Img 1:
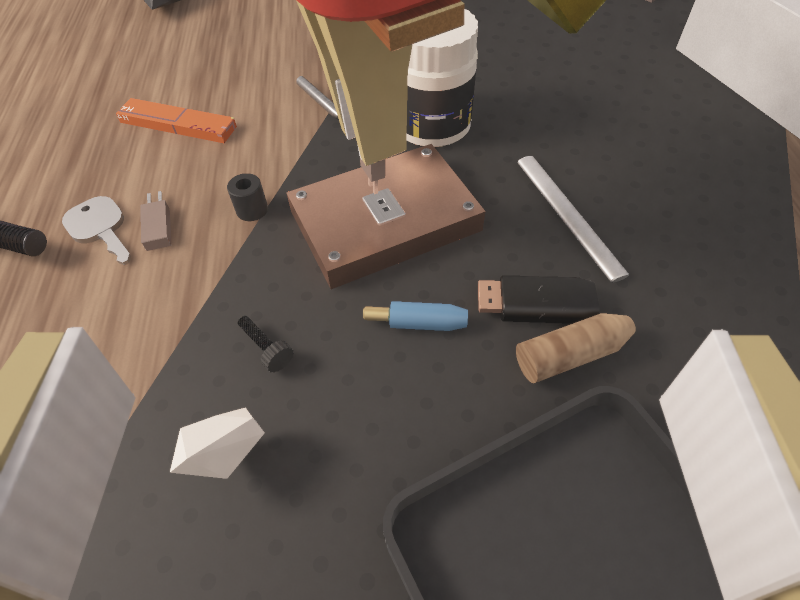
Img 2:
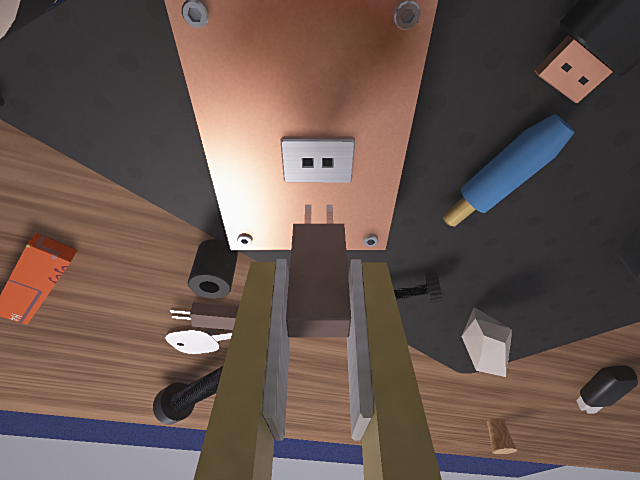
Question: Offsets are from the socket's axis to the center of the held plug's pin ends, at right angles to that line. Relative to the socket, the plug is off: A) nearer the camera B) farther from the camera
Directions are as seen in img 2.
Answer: B
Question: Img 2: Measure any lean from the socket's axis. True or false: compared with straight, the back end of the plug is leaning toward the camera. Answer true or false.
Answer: true
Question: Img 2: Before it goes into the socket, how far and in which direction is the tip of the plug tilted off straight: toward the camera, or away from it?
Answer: 3° away from the camera
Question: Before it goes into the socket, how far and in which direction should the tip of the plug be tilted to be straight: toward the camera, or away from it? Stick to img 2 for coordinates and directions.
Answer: 3° toward the camera
